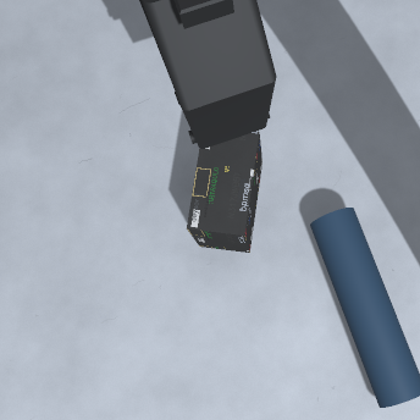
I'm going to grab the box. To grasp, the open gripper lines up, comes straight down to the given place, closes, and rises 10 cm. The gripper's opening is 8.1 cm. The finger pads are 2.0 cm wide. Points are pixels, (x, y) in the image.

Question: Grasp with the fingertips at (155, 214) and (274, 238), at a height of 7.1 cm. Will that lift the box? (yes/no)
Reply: no
